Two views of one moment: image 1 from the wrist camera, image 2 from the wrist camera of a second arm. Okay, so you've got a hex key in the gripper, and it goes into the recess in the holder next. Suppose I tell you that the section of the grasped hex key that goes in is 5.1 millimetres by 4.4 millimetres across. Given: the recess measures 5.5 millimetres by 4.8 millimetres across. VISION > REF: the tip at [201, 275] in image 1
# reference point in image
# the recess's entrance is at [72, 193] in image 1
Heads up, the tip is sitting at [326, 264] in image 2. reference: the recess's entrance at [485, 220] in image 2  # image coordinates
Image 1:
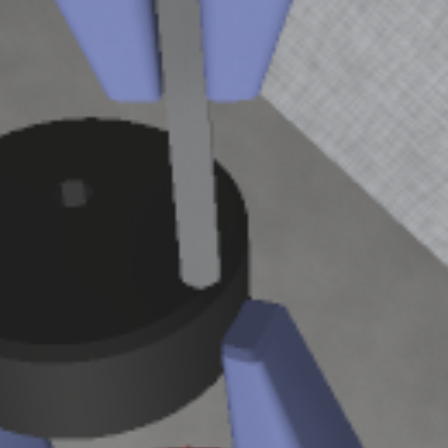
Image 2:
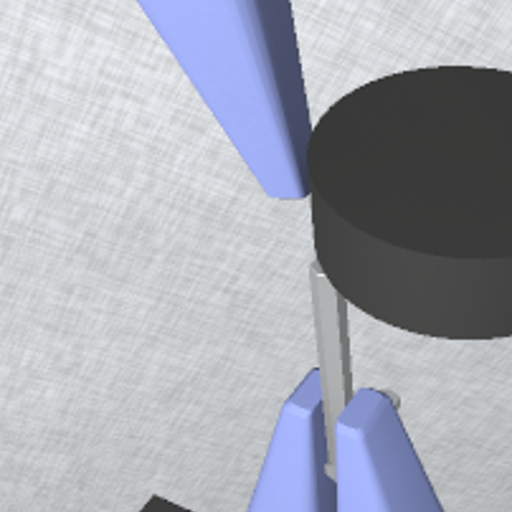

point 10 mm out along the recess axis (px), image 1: [63, 134]
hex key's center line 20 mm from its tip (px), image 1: [191, 147]
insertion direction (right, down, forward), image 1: [-0.01, 0.72, 0.69]
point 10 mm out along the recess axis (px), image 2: [481, 268]
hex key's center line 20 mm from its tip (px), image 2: [334, 356]
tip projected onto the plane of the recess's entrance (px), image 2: [325, 250]
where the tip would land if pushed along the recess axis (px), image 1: [202, 290]
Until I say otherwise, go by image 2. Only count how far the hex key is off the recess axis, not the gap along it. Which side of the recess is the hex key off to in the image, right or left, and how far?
Left, 23 mm
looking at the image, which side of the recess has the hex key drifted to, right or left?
left
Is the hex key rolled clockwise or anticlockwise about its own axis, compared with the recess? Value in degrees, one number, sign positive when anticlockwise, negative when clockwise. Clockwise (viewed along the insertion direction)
+23
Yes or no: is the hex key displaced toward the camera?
Yes
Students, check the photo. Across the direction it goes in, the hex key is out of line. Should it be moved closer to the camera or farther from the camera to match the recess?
Farther
